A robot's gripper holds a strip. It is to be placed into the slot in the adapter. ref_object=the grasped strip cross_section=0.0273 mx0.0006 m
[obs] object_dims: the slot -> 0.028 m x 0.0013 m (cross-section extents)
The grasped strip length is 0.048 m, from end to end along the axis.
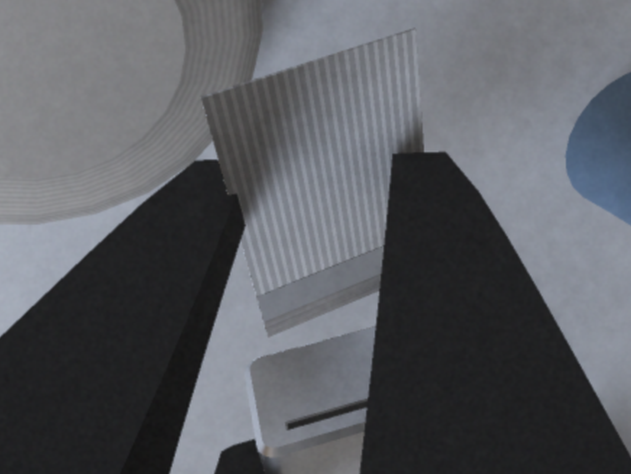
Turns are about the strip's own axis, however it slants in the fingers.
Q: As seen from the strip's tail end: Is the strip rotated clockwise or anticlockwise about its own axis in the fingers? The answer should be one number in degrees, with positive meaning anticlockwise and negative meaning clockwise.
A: 26
